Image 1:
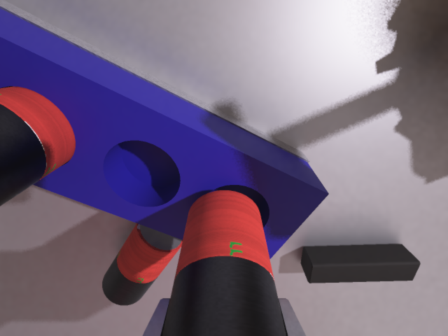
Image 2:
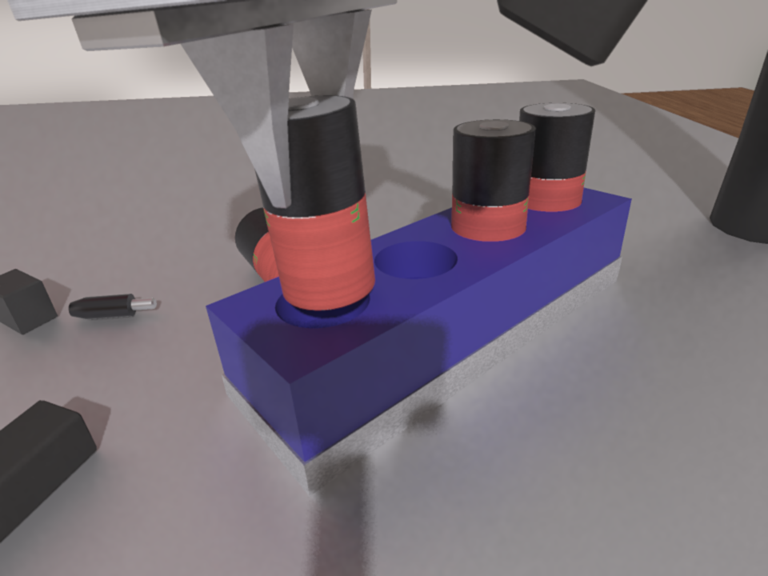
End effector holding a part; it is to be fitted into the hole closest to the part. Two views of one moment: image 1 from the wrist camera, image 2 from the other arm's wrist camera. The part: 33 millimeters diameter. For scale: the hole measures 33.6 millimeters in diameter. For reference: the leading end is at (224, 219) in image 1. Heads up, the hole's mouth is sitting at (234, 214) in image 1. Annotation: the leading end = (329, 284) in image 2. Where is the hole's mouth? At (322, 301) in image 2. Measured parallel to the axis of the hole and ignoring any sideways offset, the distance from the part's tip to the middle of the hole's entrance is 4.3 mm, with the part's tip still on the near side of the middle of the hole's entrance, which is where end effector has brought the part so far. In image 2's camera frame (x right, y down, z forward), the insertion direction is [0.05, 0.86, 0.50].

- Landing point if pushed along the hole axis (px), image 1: (224, 213)
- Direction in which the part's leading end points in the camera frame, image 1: [0.00, -0.50, 0.87]

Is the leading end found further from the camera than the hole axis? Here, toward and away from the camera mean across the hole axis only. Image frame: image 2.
Yes

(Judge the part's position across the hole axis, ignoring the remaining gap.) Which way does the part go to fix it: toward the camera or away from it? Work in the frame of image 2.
Toward the camera, 3.5 mm.
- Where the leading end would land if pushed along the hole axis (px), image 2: (330, 294)
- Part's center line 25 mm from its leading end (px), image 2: (318, 220)
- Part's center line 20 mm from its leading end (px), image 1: (224, 255)
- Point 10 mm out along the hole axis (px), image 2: (319, 276)

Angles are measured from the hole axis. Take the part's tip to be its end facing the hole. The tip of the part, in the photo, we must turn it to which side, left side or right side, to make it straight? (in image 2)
left

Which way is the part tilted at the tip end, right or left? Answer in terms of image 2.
Right
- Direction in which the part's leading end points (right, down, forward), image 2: [0.09, 0.85, 0.52]
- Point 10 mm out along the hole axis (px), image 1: (234, 229)
